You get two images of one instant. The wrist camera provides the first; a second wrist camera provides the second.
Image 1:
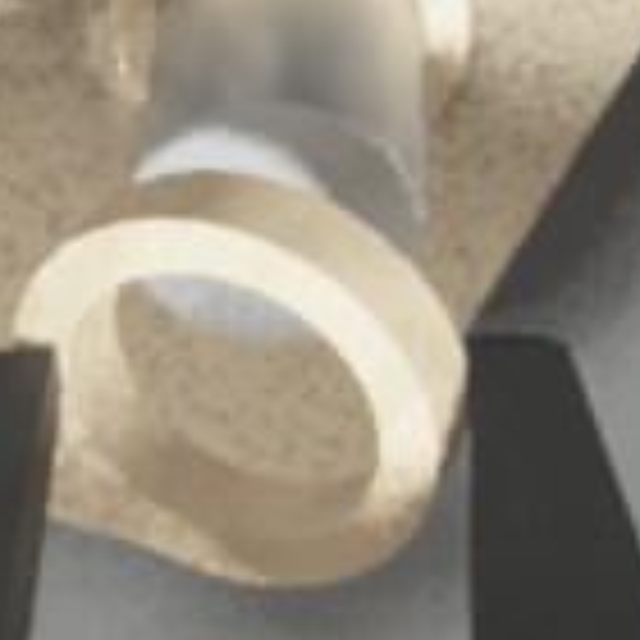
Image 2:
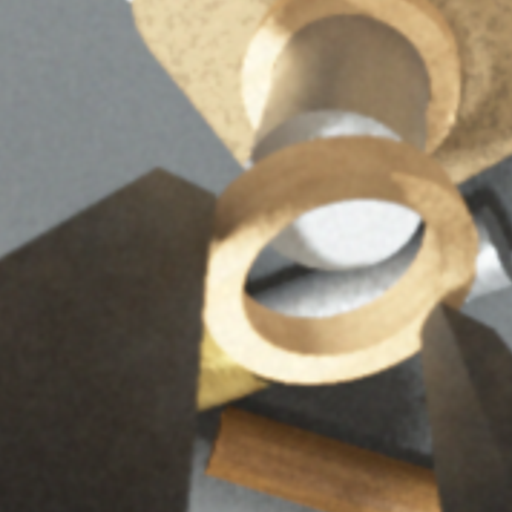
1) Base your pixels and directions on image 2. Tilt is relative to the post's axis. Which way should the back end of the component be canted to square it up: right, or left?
It should be canted left.

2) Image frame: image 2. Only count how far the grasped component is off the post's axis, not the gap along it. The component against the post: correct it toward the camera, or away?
away

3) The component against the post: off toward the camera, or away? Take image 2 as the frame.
toward the camera

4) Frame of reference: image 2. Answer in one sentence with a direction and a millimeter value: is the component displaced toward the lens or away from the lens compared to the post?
It is displaced 1.2 mm toward the lens.

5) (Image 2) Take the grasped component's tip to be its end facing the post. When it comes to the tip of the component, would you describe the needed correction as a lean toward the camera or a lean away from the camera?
Away

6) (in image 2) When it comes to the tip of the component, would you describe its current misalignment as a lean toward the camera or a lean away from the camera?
Toward
